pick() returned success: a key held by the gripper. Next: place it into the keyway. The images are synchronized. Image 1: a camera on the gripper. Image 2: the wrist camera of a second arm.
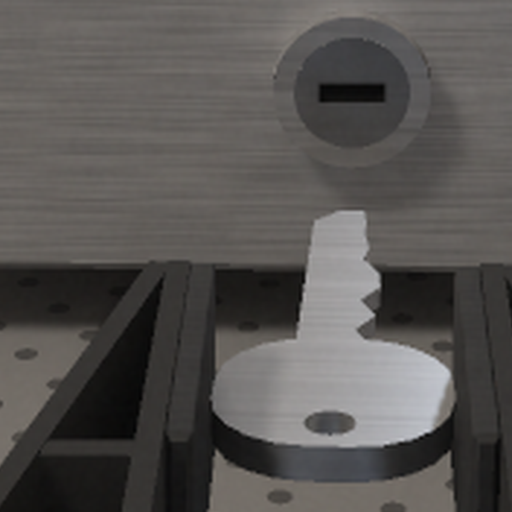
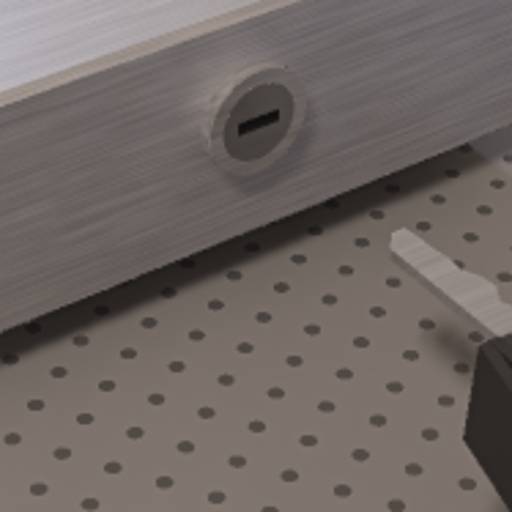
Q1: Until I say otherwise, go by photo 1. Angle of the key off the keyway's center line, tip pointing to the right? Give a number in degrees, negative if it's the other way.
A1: +2.3
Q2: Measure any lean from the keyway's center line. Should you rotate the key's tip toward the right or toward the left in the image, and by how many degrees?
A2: Toward the left, 2.3°
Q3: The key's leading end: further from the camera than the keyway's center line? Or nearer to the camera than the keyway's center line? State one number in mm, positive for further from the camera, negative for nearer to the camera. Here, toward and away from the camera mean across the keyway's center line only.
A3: 0
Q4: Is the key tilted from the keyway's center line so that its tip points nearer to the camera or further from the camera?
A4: Further
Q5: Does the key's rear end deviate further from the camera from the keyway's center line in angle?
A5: No
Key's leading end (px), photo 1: (352, 219)
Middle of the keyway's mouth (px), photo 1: (352, 93)
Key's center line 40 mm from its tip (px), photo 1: (333, 404)
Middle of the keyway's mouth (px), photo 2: (258, 122)
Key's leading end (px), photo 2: (398, 235)
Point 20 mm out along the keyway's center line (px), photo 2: (336, 186)
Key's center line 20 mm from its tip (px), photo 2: (484, 304)
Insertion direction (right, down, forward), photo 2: [-0.55, -0.60, 0.57]
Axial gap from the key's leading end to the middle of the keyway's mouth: 35 mm
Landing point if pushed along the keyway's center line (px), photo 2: (258, 121)
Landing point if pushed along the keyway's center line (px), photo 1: (352, 91)
